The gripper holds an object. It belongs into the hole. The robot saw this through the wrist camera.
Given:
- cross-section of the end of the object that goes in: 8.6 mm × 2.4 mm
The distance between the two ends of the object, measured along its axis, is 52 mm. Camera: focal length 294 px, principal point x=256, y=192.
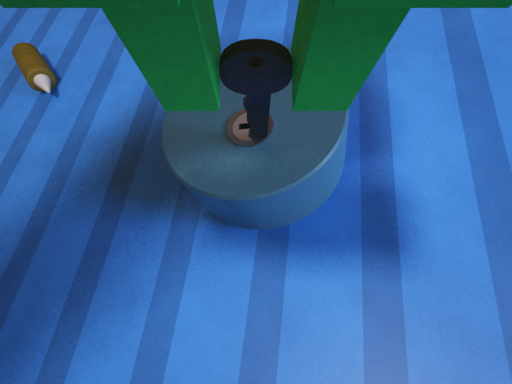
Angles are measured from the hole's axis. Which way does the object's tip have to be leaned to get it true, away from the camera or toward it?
Toward

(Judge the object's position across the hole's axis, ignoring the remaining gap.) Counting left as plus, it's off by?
-0.8 mm

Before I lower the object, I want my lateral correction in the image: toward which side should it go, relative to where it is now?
The left.

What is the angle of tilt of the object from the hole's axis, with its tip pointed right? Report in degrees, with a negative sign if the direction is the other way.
-8

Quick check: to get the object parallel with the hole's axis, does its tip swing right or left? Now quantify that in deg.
8° right

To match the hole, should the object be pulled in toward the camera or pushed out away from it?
Pushed out

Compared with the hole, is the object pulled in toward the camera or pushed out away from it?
Pulled in
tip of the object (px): x=256, y=136
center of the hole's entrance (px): x=249, y=125
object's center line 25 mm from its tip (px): x=256, y=105
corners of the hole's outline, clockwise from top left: x=239, y=124, x=260, y=121, x=260, y=127, x=238, y=129
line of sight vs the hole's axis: 41°
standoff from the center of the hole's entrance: 0.7 mm
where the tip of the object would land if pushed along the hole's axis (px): x=256, y=138
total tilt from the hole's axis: 18°
